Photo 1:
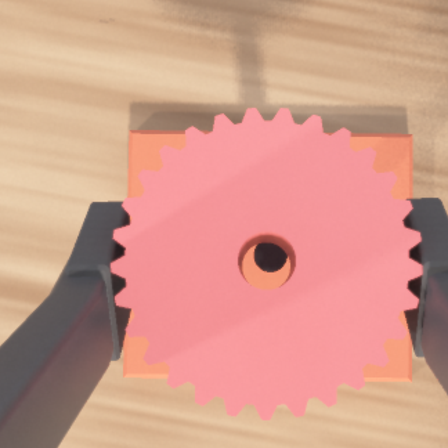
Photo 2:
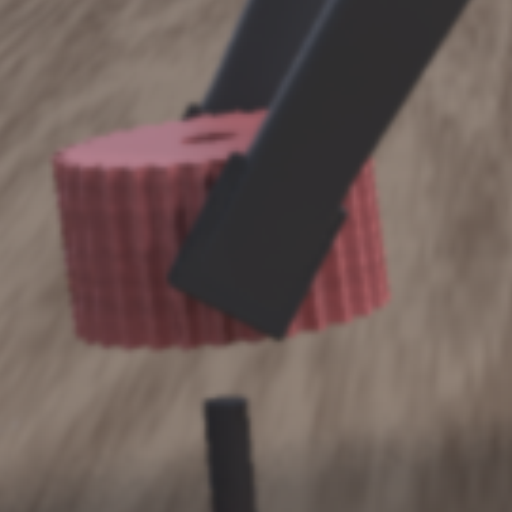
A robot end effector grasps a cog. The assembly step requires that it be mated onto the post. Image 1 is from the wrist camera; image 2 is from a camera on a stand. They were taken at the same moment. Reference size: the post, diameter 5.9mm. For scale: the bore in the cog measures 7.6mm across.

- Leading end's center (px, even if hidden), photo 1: (266, 266)
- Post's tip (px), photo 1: (270, 255)
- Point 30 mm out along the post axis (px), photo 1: (271, 255)
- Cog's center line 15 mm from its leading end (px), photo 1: (266, 262)
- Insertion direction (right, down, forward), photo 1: [0.00, 0.06, 1.00]
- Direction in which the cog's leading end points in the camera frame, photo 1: [0.00, 0.11, 0.99]
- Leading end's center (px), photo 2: (231, 314)
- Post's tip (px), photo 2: (225, 401)
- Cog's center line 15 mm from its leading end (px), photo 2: (216, 200)
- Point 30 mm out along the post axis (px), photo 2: (206, 171)
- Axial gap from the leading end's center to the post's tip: 11.3 mm
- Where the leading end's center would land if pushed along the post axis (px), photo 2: (239, 400)
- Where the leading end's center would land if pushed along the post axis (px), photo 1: (266, 265)
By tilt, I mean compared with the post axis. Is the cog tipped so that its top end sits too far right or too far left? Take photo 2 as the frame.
left
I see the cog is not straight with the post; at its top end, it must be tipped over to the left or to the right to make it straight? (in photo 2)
It must be tipped to the right.
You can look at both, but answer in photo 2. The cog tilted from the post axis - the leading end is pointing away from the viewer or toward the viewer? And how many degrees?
0°
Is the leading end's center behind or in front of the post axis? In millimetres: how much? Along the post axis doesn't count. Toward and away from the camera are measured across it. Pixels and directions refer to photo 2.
0.6 mm in front
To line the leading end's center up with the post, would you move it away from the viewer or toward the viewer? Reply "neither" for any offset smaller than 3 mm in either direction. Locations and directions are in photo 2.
neither
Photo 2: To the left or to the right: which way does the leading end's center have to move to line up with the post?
Left
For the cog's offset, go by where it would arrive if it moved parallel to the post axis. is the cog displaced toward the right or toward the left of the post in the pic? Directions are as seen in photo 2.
toward the right
